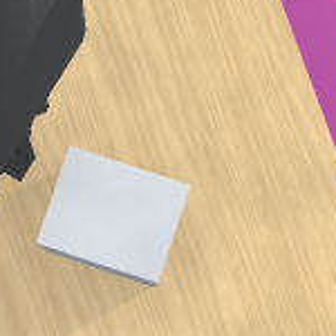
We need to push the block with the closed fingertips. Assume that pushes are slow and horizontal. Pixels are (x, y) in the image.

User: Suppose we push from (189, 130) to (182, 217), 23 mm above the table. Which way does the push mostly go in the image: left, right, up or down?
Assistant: down

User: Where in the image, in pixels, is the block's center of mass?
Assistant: (113, 220)

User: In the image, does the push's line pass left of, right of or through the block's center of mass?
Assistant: Right of it

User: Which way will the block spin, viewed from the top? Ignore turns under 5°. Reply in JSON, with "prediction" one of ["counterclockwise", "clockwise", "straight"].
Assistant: {"prediction": "clockwise"}
